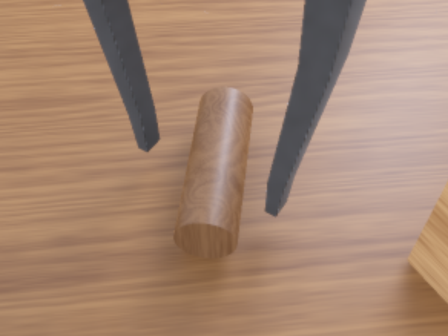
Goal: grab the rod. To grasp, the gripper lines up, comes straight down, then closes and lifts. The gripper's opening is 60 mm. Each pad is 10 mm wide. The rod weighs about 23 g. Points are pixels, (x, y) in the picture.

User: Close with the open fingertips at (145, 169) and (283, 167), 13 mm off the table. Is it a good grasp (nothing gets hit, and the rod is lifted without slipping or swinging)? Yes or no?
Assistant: Yes
